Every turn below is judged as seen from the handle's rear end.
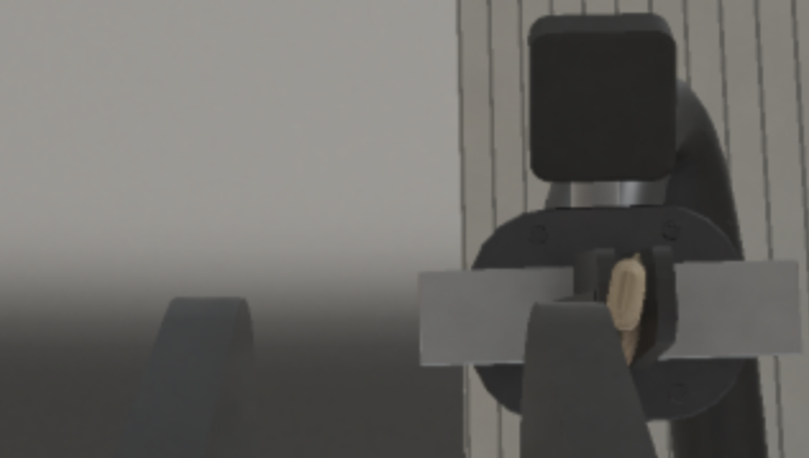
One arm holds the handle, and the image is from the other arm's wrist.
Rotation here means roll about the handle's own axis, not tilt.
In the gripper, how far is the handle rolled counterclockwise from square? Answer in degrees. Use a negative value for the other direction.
12
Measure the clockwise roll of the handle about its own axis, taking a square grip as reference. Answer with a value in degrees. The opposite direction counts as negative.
-12
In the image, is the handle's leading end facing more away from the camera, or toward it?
Toward
